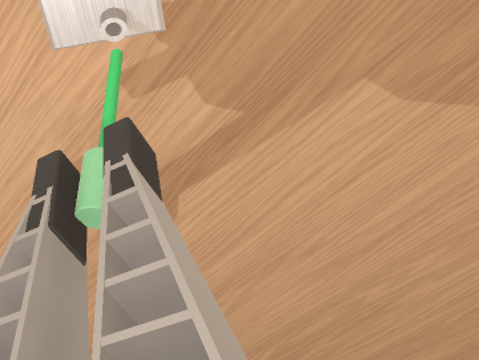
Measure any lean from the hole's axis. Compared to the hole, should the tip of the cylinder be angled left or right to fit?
Left.

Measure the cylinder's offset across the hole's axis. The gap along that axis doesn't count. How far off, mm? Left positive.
-1.3 mm

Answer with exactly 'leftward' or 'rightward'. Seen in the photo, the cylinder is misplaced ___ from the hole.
rightward

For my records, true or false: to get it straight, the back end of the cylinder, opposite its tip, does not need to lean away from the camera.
True

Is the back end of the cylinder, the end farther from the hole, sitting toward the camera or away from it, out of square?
Away from it

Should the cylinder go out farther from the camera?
No

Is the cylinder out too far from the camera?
Yes

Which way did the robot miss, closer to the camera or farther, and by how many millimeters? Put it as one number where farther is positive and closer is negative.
+2.1 mm
